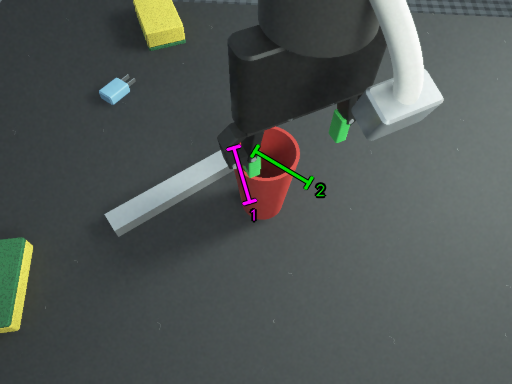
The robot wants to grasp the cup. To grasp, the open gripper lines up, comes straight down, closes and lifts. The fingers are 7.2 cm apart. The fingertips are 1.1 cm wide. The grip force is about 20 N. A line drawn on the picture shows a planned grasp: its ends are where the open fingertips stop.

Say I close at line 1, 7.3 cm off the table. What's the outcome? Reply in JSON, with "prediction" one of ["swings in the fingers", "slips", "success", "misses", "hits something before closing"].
{"prediction": "slips"}
